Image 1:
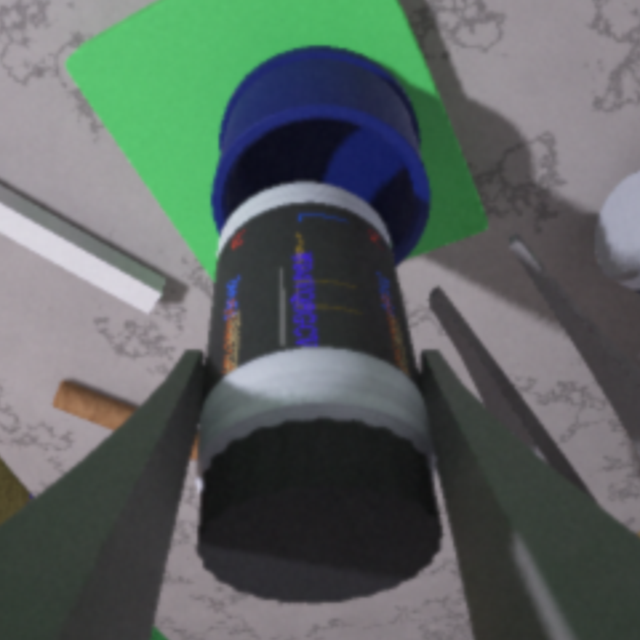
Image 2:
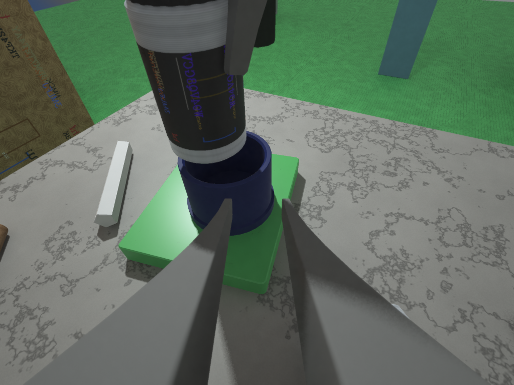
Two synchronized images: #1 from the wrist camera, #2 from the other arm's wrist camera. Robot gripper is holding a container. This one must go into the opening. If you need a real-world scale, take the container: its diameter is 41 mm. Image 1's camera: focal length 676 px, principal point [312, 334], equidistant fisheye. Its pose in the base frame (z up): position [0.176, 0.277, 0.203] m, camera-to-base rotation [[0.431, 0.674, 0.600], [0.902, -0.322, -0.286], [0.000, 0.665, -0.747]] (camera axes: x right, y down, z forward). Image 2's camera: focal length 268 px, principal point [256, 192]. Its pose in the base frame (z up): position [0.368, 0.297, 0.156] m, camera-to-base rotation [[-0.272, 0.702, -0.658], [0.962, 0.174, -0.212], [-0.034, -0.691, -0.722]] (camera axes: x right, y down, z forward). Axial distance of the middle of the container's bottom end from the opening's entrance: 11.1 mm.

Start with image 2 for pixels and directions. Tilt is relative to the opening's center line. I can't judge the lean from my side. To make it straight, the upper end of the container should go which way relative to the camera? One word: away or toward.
away

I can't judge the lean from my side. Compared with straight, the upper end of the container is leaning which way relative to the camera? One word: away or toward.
toward

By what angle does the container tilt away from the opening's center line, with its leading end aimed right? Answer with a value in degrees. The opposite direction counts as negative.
-0.4

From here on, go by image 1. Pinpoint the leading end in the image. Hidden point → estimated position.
[304, 252]

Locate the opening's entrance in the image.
[321, 207]

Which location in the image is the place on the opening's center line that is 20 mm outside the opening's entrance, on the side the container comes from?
[322, 253]

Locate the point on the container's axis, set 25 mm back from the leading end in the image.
[307, 322]

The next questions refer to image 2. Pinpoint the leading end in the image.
[209, 140]

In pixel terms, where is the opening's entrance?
[224, 154]

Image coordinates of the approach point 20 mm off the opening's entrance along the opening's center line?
[220, 124]

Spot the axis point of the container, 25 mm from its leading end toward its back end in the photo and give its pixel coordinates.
[201, 99]

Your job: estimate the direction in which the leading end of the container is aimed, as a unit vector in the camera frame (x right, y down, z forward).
[0.02, 0.66, 0.75]

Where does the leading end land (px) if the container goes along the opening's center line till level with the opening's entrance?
[212, 156]

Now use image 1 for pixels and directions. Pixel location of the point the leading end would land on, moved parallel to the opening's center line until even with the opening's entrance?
[304, 227]
